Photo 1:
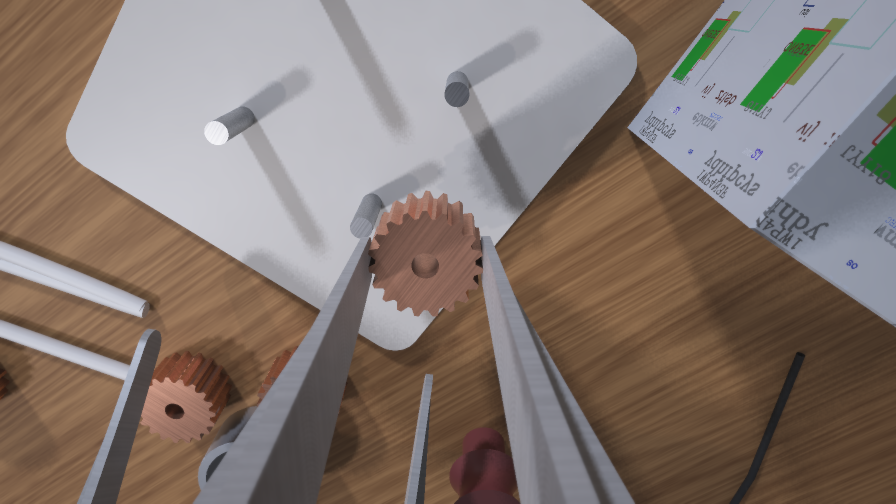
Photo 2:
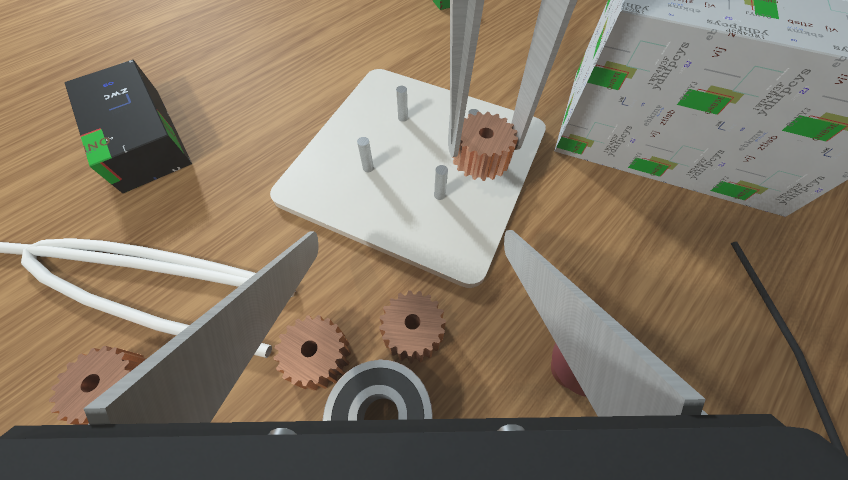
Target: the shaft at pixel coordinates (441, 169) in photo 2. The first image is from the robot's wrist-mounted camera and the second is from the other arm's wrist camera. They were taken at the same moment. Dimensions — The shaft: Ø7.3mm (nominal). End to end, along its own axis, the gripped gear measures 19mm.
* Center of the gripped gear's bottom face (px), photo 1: (428, 241)
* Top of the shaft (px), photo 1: (361, 228)
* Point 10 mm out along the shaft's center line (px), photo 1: (356, 240)
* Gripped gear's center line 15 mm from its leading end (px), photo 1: (425, 260)
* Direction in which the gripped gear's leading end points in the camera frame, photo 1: [0.01, -0.39, 0.92]
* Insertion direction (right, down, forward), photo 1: [0.02, -0.40, 0.92]
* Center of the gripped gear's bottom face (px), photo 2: (480, 158)
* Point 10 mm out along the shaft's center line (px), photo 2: (442, 158)
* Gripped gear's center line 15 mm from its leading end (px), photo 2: (485, 138)
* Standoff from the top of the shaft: 6.9 mm
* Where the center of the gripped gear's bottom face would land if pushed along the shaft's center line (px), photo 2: (479, 166)
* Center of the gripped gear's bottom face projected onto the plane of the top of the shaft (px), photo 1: (429, 232)

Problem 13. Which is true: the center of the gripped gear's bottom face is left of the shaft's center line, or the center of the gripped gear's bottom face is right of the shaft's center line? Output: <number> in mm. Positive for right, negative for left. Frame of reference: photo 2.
+21.0

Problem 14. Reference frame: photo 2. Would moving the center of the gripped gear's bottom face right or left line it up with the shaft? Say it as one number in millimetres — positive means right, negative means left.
-21.0

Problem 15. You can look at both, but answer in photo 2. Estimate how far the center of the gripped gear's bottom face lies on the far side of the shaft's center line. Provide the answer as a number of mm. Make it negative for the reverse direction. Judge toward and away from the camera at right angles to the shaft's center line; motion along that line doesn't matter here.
+6.3

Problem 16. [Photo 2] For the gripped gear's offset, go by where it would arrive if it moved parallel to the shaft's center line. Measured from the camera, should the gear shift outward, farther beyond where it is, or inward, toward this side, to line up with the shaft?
Inward

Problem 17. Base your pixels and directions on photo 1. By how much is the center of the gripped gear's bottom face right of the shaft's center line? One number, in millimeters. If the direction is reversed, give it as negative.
+21.4

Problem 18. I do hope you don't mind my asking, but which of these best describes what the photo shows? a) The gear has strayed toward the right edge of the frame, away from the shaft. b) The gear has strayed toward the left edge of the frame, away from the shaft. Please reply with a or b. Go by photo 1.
a
